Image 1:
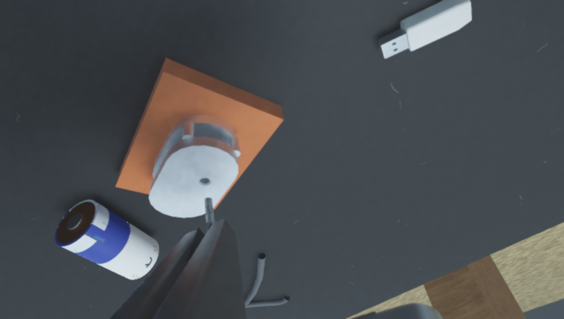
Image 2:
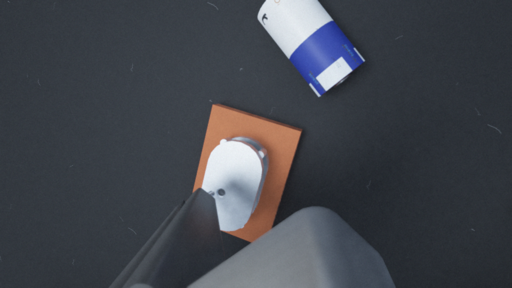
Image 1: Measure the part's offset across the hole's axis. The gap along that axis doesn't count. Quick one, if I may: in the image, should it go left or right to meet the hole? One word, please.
left
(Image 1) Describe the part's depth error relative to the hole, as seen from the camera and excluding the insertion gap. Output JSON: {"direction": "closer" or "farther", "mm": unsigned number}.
{"direction": "farther", "mm": 2.8}
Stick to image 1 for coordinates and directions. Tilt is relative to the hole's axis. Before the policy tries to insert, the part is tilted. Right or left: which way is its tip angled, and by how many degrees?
Left, 5 degrees
